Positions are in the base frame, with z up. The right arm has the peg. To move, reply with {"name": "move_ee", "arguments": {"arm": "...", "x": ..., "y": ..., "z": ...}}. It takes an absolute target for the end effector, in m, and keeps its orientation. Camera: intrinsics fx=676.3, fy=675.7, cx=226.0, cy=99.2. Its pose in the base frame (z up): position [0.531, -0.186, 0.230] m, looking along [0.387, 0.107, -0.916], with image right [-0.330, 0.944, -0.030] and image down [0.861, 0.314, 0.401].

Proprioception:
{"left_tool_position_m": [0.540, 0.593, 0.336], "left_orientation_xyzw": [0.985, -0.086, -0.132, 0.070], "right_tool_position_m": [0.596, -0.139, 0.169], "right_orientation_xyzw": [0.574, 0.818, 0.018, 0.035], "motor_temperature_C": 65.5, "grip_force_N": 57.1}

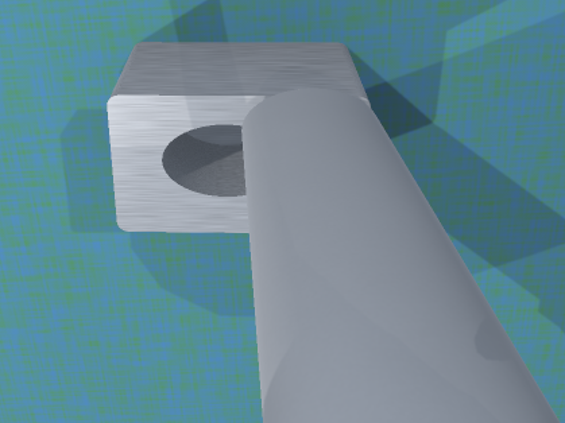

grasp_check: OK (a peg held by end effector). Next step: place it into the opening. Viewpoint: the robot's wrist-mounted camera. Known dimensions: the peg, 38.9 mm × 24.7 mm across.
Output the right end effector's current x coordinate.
0.596

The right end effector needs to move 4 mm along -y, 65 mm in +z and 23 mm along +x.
{"name": "move_ee", "arguments": {"arm": "right", "x": 0.619, "y": -0.143, "z": 0.234}}
